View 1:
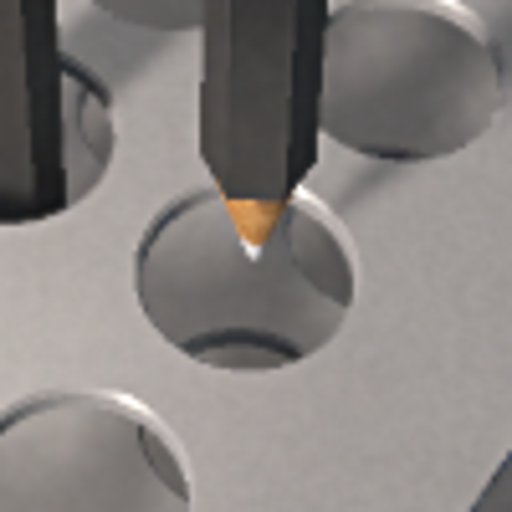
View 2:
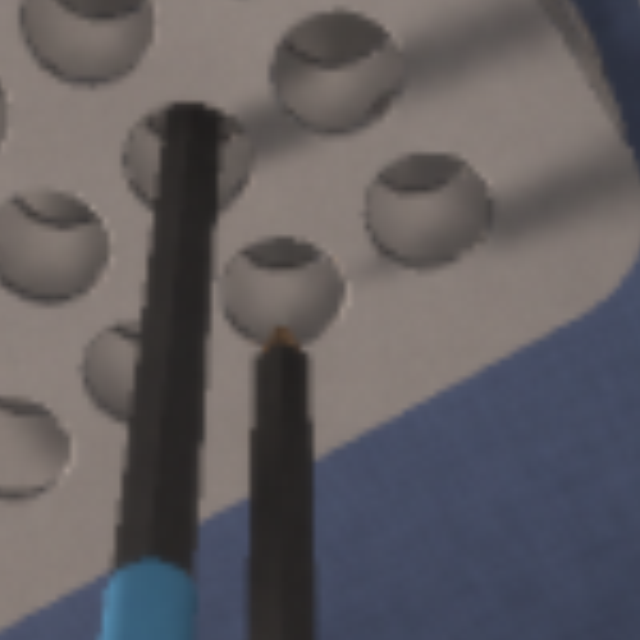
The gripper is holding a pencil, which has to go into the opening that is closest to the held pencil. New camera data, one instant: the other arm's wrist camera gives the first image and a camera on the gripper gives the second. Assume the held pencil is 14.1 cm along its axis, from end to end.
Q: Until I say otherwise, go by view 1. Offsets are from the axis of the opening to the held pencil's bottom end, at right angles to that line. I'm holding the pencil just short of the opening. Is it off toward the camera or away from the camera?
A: It's off toward the camera.
